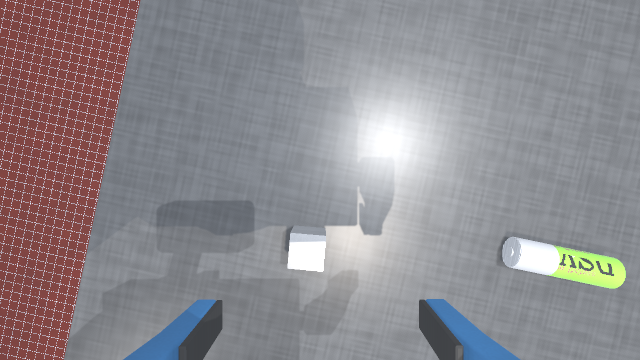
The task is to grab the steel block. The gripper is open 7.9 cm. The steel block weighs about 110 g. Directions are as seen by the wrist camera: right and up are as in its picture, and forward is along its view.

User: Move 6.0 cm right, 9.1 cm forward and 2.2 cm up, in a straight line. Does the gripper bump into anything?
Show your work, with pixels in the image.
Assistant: Path of the gripper's tip: (320, 313) to (406, 225)
Height above the table: 9.9 cm to 0.7 cm
After 8.6 cm, a finger hits the steel block at (325, 247).
Answer: Yes.

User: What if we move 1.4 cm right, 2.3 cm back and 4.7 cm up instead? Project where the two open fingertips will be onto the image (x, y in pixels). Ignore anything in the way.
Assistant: (245, 200) and (484, 199)

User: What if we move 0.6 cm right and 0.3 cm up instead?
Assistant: (238, 306) and (434, 305)

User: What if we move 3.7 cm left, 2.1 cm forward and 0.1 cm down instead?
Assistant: (157, 296) and (325, 295)

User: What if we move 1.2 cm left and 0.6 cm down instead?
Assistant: (192, 328) and (388, 328)

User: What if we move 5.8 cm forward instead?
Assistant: (253, 272) and (387, 271)

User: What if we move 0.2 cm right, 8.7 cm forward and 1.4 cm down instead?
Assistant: (265, 279) and (381, 279)

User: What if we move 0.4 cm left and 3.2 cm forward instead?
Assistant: (235, 287) and (391, 286)
